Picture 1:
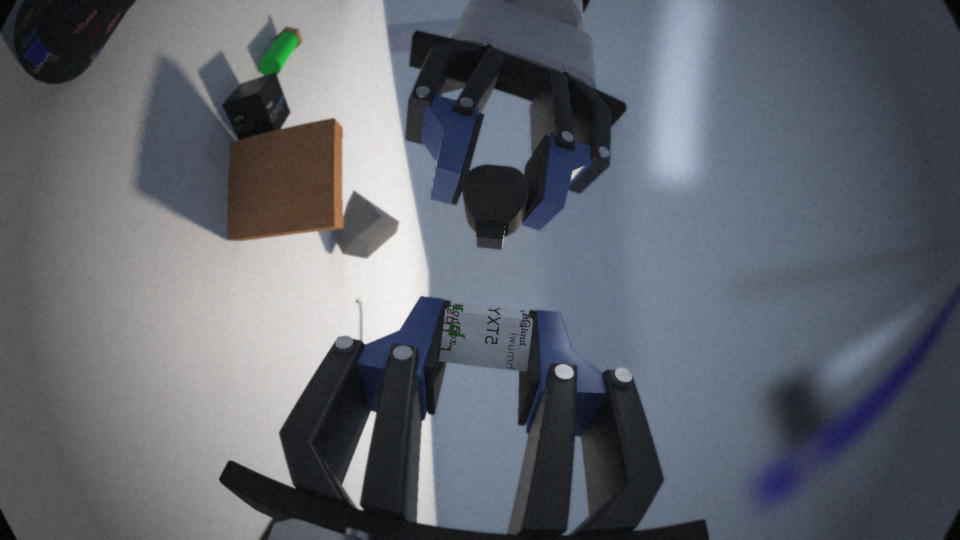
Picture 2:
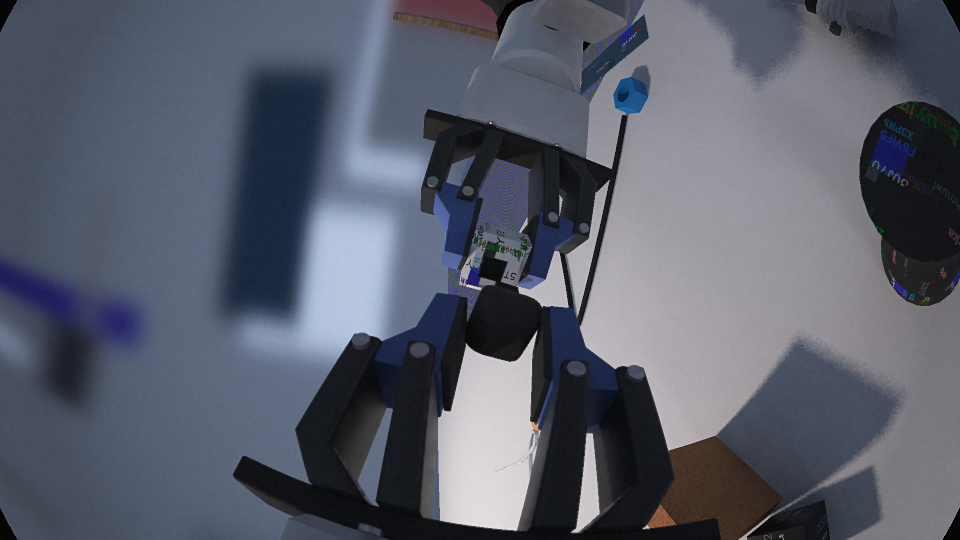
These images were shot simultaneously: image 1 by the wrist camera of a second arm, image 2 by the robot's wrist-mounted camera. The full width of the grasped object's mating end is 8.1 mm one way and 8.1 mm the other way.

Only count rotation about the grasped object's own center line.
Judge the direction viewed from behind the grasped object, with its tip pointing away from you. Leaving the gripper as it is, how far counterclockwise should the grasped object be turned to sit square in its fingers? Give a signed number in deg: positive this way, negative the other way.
16

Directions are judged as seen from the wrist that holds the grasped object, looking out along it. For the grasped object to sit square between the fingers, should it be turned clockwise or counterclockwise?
counterclockwise
